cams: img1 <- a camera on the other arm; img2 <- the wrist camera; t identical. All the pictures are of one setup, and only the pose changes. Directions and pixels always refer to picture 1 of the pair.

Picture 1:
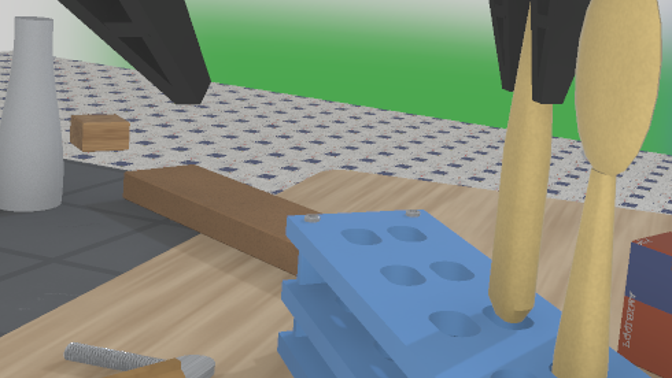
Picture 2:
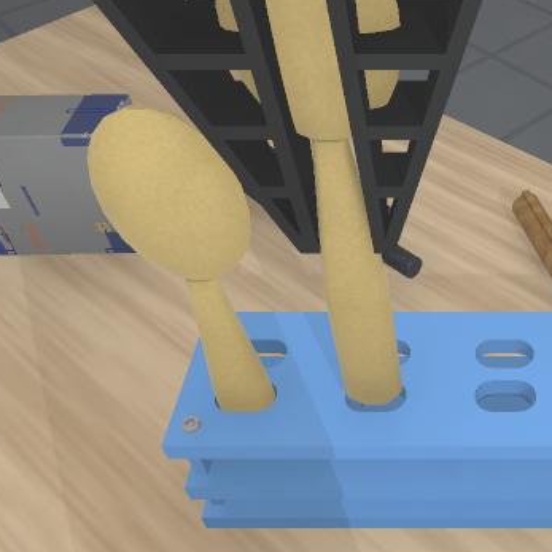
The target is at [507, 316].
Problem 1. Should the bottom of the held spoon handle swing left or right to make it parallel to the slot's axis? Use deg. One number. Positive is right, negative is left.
0

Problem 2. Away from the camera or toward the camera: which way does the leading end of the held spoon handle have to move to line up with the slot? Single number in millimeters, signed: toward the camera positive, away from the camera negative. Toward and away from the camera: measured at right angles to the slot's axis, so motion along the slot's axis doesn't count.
0.2

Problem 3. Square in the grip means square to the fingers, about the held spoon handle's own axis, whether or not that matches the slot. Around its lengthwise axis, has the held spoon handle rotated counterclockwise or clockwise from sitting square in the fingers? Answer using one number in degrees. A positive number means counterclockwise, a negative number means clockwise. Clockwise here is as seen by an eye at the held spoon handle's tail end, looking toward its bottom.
0
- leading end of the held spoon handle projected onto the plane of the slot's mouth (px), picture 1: [508, 316]

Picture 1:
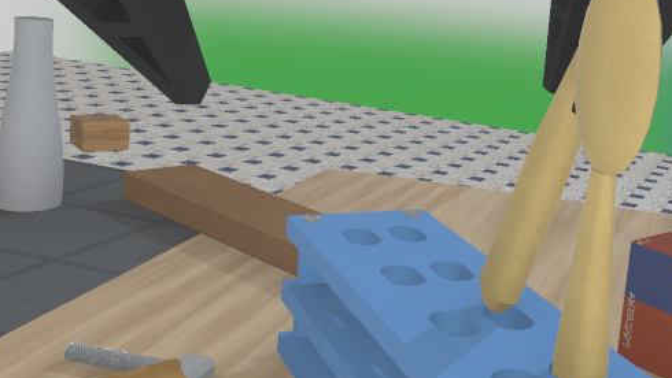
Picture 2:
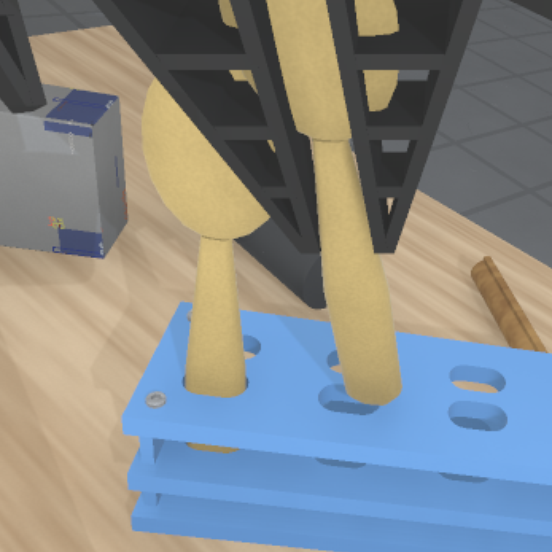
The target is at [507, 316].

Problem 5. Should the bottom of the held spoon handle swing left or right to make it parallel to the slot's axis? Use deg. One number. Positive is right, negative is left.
14

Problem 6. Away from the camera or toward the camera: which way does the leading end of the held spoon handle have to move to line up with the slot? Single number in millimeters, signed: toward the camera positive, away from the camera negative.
4.9

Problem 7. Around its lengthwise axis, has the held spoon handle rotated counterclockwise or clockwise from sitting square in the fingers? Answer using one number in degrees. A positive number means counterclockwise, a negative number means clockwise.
-6
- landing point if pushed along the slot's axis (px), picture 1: [492, 307]

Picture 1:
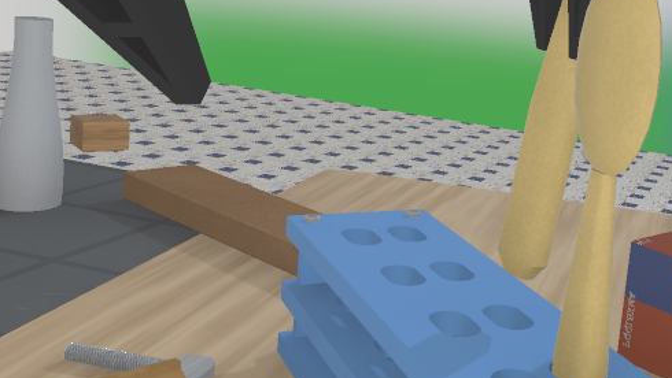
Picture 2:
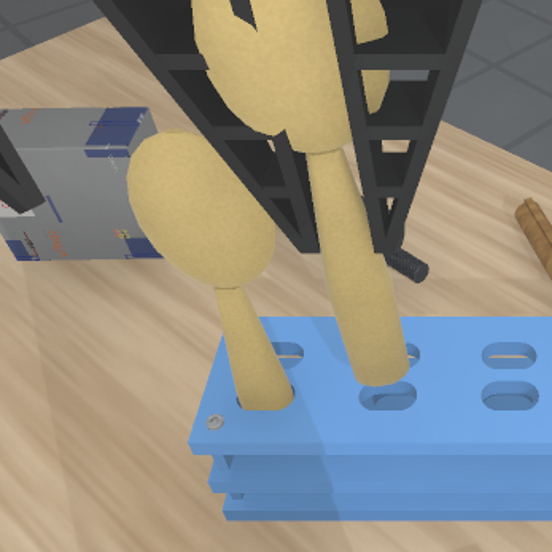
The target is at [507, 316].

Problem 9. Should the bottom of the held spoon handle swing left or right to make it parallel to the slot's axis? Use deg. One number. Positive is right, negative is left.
6

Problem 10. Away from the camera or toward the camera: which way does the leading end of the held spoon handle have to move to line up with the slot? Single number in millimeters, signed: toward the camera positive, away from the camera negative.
0.9

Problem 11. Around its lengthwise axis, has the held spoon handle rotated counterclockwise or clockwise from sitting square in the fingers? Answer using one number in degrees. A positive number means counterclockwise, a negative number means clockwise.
12
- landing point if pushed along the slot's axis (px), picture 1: [514, 316]

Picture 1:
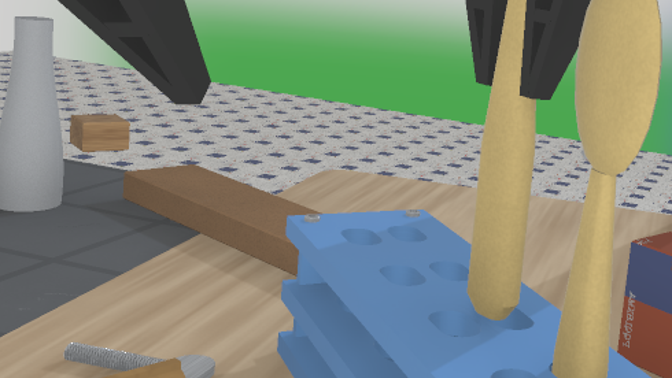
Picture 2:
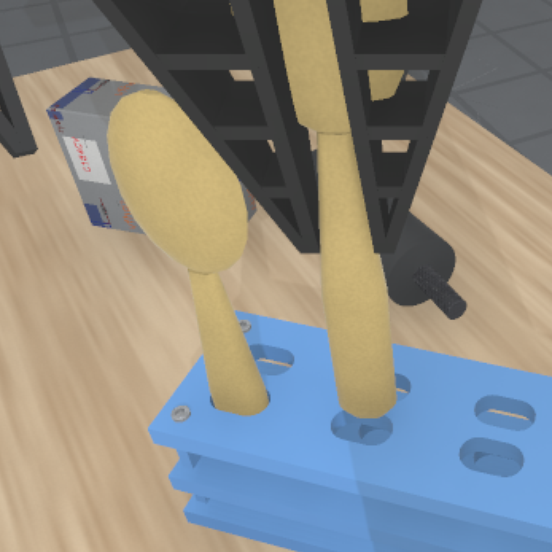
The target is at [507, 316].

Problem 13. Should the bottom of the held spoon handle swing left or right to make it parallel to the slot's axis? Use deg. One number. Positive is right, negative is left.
0

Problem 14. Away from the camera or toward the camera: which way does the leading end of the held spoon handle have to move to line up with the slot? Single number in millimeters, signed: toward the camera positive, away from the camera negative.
-1.7

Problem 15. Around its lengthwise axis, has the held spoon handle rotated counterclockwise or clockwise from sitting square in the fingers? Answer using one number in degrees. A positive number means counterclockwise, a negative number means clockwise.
0
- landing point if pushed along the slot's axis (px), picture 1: [490, 318]

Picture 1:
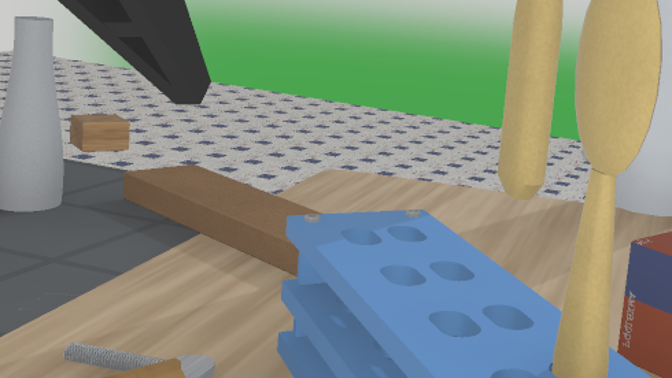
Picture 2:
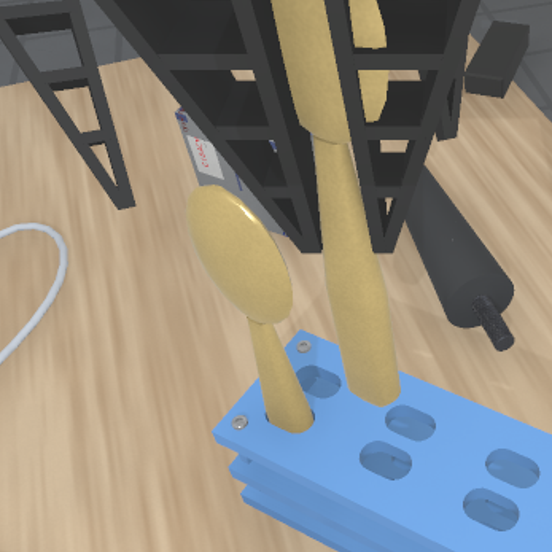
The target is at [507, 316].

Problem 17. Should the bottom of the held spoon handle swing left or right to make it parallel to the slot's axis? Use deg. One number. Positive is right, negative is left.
0

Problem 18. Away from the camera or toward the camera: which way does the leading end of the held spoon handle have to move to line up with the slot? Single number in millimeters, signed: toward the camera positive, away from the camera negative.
-0.3

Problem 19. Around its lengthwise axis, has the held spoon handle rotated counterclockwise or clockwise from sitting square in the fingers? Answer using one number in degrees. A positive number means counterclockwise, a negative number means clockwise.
-26
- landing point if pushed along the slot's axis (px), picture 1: [505, 317]
